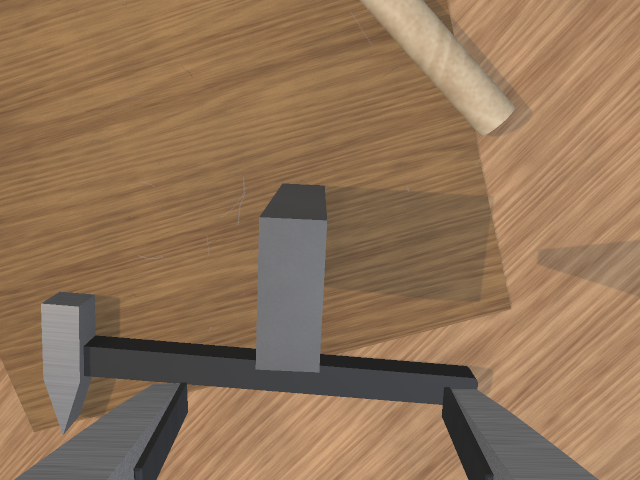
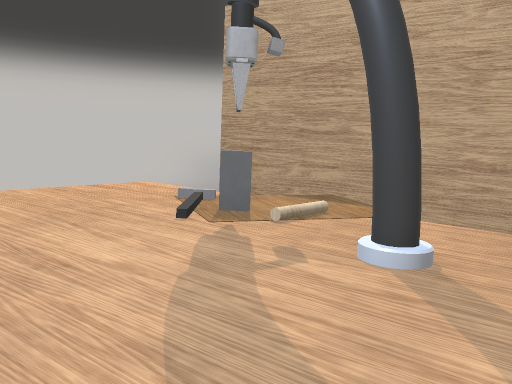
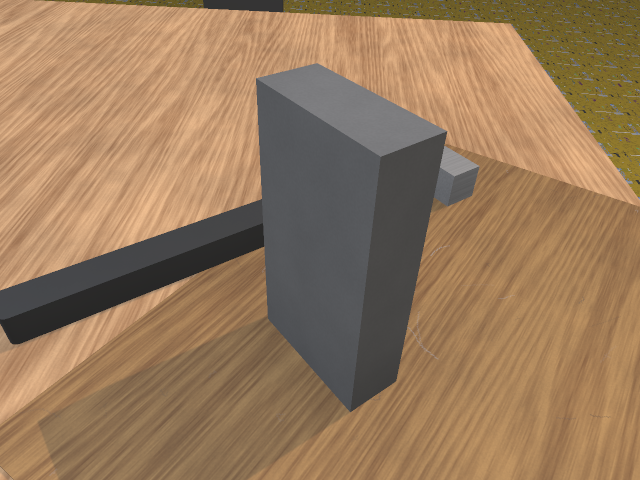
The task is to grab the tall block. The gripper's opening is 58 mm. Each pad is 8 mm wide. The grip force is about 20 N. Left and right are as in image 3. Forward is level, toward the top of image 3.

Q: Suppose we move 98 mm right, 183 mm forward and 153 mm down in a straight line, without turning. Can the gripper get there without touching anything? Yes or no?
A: Yes
